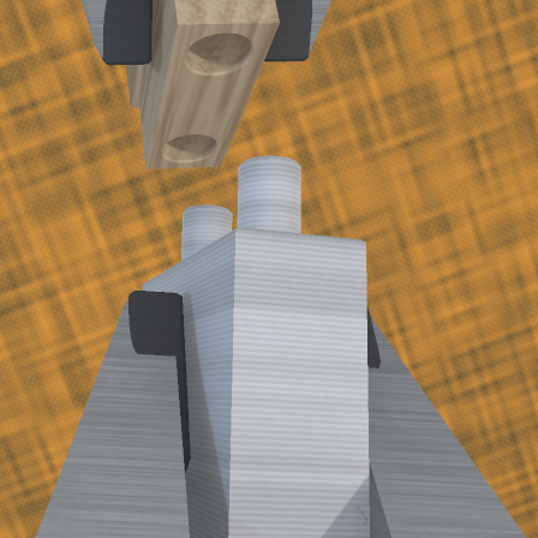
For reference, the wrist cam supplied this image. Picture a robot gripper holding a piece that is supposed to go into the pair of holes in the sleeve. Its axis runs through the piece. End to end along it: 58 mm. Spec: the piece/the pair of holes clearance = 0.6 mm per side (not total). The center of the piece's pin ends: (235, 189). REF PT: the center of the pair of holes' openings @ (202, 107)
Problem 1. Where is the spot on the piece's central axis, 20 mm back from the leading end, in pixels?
(231, 327)
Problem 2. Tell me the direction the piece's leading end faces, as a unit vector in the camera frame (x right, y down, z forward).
[0.05, -0.98, 0.21]
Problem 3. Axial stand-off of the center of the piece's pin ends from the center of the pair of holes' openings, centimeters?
1.42 cm
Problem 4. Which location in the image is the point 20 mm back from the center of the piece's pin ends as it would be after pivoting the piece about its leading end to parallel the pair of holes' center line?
(254, 321)
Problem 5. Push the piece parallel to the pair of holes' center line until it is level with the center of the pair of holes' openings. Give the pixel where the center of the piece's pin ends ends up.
(222, 106)
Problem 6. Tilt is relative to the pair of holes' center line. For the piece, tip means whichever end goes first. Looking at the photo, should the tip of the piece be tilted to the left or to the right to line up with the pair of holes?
To the left.
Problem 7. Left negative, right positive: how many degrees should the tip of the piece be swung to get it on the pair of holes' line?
-9°
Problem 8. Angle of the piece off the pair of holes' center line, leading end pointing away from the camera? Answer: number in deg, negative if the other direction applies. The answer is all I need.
-9
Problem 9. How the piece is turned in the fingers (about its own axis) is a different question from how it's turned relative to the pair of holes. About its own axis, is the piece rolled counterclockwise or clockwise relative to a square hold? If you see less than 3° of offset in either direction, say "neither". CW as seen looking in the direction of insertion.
Clockwise
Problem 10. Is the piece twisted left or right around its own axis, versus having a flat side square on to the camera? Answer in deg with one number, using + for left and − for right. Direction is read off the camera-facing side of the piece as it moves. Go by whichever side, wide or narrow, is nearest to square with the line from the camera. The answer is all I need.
-19
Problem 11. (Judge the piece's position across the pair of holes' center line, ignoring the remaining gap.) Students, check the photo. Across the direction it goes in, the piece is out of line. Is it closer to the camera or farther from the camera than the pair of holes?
Farther
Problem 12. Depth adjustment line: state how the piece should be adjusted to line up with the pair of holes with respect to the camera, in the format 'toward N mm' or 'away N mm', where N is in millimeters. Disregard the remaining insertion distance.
toward 0.8 mm
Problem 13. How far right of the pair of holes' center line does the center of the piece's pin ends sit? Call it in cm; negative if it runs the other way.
+0.30
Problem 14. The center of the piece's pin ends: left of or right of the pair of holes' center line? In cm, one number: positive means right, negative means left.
+0.30
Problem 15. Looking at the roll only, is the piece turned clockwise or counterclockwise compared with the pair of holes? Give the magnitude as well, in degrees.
7° clockwise
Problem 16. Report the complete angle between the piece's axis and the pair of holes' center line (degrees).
13
